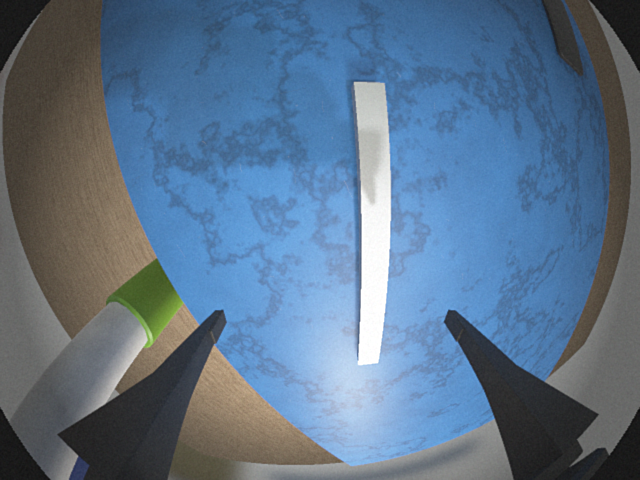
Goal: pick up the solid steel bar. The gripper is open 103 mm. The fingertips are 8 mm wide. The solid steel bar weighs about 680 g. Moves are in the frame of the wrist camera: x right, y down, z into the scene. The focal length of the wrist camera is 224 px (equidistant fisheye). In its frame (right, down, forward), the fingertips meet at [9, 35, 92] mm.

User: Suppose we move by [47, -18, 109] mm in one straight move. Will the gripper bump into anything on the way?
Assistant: Yes

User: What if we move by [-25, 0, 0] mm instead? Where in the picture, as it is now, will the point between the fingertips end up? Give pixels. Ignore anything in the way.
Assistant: [283, 321]

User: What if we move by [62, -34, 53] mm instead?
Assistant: [422, 242]

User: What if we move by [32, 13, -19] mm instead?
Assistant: [423, 363]

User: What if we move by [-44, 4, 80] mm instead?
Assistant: [275, 289]

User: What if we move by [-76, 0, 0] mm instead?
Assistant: [183, 312]

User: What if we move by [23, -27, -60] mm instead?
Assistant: [495, 285]

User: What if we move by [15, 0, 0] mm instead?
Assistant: [375, 320]

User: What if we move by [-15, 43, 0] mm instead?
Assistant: [308, 398]
